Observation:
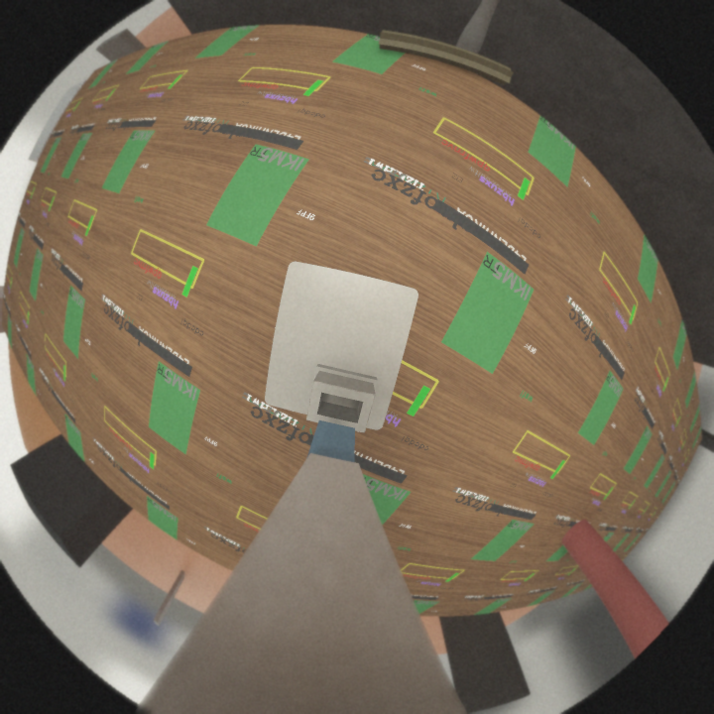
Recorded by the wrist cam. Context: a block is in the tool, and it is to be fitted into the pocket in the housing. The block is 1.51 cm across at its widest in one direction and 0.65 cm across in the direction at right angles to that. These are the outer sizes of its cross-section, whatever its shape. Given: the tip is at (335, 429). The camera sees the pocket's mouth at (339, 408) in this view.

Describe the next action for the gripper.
It's lined up and straight, so push it straight in.

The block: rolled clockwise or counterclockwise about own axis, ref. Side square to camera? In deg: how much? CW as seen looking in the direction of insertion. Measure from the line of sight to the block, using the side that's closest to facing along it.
Clockwise, 3°
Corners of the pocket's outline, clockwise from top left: (321, 392), (363, 401), (357, 423), (317, 414)
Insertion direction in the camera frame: [0.00, -0.20, 0.98]
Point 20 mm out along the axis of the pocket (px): (336, 426)
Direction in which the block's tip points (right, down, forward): [0.00, -0.21, 0.98]
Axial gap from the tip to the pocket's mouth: 19.4 mm
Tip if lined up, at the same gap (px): (336, 426)
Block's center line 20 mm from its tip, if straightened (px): (331, 456)
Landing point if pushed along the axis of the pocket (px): (338, 411)
